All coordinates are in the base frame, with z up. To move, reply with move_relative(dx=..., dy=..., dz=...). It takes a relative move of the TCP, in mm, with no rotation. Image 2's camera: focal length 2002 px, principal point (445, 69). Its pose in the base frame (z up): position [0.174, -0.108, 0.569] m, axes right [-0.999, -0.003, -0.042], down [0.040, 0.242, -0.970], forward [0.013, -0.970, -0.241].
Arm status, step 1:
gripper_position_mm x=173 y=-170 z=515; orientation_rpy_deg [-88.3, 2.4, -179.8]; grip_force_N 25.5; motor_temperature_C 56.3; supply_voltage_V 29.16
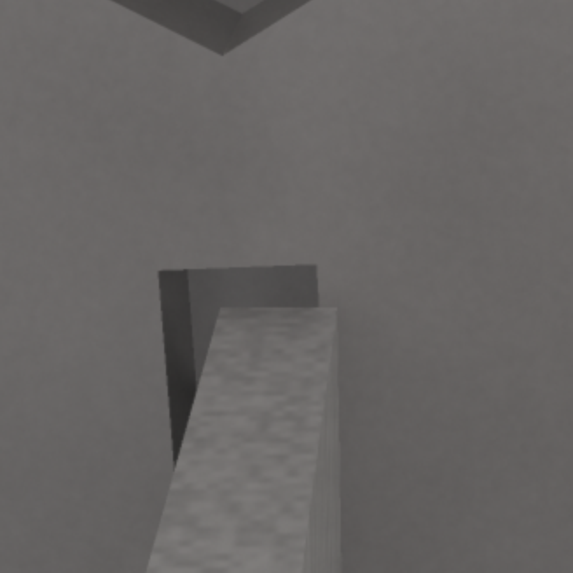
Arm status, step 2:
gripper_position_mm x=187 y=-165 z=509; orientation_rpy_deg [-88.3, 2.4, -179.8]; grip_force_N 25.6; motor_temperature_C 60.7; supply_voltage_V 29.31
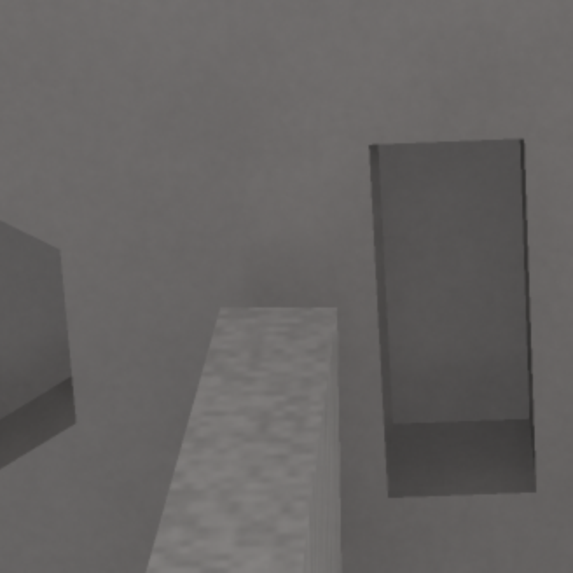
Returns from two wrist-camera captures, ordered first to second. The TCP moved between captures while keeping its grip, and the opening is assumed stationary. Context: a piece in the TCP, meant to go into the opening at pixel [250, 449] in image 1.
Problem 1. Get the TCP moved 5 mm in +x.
move_relative(dx=5, dy=0, dz=0)
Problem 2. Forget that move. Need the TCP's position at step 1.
x=173 y=-170 z=515
